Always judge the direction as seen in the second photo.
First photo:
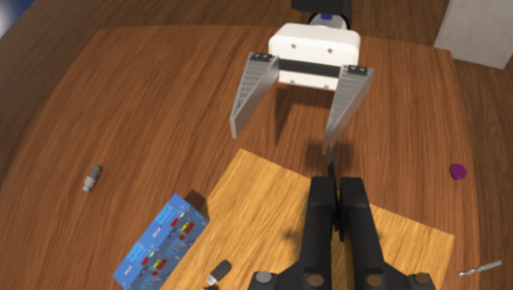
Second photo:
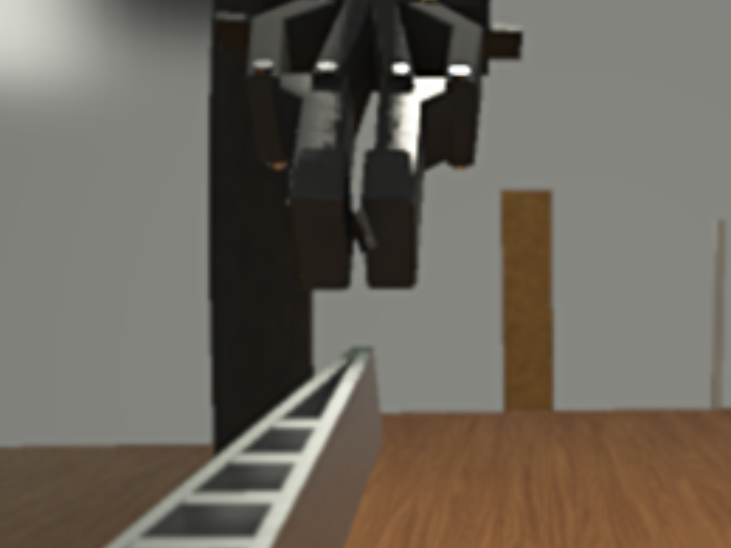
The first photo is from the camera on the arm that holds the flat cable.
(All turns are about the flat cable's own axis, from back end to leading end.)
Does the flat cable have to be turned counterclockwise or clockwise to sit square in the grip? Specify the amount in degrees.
Clockwise, 18 degrees
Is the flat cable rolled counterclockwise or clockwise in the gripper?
Counterclockwise
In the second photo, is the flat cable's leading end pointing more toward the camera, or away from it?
Toward
